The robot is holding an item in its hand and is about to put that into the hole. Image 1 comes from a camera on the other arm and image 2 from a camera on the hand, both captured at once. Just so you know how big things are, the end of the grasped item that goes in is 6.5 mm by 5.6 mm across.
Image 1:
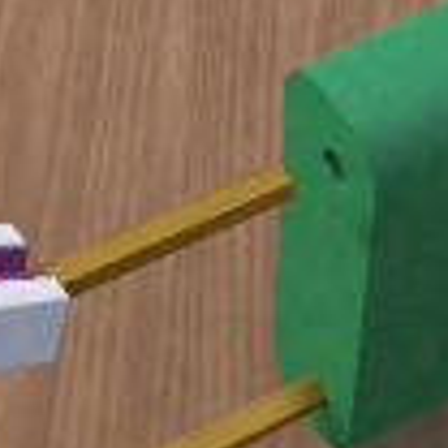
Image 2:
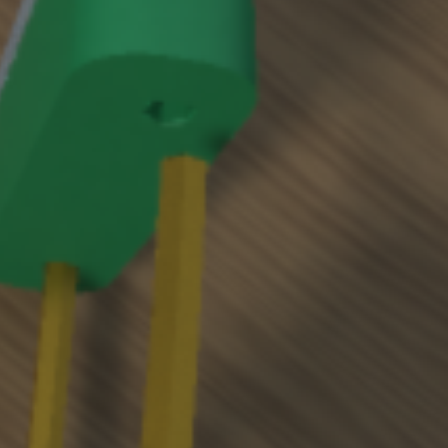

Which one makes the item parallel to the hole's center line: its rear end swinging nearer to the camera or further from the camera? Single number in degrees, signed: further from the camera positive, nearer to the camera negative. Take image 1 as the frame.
-0.8

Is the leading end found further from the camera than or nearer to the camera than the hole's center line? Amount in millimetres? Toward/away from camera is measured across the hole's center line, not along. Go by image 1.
Nearer, 4.0 mm

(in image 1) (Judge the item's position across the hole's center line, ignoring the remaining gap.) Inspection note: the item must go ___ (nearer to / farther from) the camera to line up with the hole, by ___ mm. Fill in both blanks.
Farther from, 4.0 mm

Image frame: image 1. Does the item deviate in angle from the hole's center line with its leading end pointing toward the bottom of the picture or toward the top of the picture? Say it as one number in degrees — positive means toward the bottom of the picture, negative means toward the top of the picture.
+1.2

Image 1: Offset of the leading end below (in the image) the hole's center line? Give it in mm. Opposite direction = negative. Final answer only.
-1.7

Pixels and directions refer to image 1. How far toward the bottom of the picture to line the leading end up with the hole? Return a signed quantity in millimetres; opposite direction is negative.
+1.7

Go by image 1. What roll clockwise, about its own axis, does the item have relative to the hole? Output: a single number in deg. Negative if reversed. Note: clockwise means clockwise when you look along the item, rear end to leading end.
-14.8

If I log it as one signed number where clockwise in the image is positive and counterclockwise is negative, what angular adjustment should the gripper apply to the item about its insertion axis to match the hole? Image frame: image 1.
14.8°

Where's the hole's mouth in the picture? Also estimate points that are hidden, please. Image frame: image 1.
(335, 168)

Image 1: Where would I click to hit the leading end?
(285, 180)

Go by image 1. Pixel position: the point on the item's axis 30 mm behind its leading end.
(107, 259)

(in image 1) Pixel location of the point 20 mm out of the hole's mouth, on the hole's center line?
(222, 222)

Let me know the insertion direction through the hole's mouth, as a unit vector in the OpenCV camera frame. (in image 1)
[0.86, -0.43, 0.26]

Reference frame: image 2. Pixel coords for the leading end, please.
(183, 163)

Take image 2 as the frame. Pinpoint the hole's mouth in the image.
(169, 113)

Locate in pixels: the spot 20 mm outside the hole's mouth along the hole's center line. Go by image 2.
(165, 251)

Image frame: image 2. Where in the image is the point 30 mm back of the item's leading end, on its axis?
(169, 392)

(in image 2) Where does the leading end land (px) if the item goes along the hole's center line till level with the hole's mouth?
(184, 99)

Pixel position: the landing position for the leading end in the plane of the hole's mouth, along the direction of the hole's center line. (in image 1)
(339, 154)
